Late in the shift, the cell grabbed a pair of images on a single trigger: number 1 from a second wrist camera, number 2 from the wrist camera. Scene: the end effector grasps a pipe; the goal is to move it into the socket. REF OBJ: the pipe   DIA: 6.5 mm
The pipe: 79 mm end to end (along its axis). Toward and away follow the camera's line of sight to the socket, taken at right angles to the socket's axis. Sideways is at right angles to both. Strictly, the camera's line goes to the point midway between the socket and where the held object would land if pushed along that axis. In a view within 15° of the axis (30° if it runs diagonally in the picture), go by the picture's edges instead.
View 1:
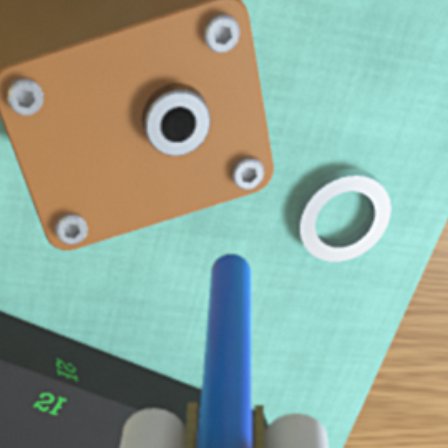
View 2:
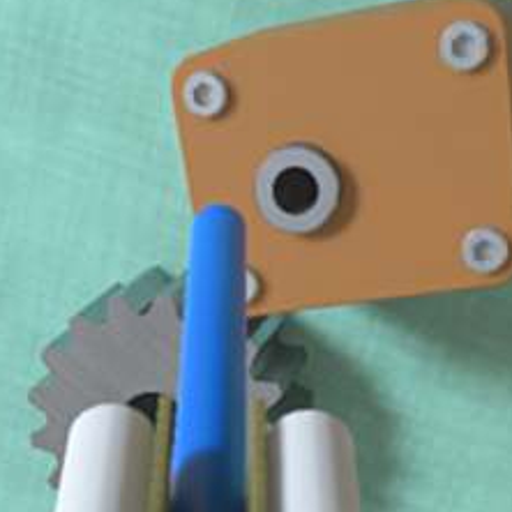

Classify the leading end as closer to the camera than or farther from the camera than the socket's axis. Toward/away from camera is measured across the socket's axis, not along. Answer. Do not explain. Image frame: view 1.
farther
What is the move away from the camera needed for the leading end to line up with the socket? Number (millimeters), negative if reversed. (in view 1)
-3.1
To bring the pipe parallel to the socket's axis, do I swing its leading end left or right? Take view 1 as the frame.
left
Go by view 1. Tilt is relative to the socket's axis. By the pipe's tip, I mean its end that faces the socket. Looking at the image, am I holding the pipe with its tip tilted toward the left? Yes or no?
No
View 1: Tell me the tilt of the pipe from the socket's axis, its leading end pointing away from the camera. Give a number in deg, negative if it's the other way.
15
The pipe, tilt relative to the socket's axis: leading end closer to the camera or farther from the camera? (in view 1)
farther
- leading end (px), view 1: (230, 273)
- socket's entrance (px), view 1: (178, 124)
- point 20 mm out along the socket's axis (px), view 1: (200, 178)
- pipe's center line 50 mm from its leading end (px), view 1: (224, 436)
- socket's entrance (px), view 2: (295, 190)
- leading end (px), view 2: (218, 230)
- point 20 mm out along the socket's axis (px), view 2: (264, 218)
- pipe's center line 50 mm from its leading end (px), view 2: (210, 460)
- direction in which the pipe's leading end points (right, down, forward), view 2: [0.05, -0.62, 0.78]
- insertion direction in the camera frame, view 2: [0.29, -0.44, 0.85]
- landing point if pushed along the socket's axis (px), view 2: (296, 167)
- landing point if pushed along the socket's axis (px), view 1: (178, 142)
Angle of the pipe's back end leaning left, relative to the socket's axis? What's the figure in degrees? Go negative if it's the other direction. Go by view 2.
-14
